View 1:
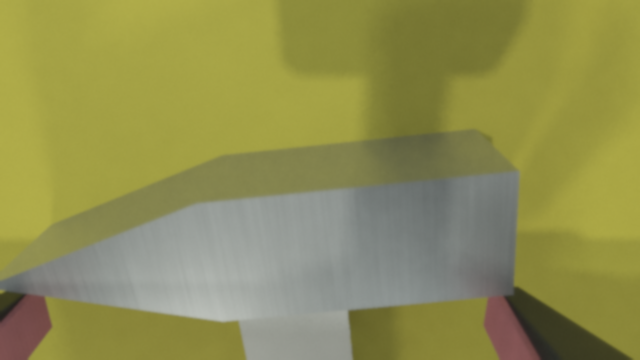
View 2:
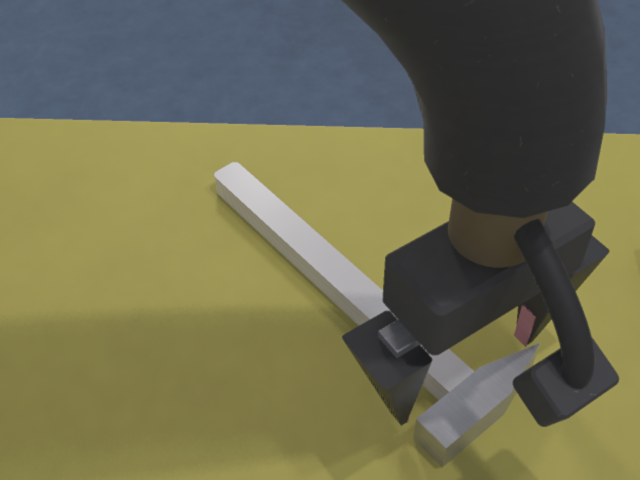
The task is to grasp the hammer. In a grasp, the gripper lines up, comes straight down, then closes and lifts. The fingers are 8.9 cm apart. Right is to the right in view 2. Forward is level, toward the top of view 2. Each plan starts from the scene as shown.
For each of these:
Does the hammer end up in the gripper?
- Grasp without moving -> Yes.
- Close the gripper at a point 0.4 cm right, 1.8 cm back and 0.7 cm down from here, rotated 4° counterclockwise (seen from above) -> No.
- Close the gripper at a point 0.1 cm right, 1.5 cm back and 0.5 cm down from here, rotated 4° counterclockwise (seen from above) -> No.
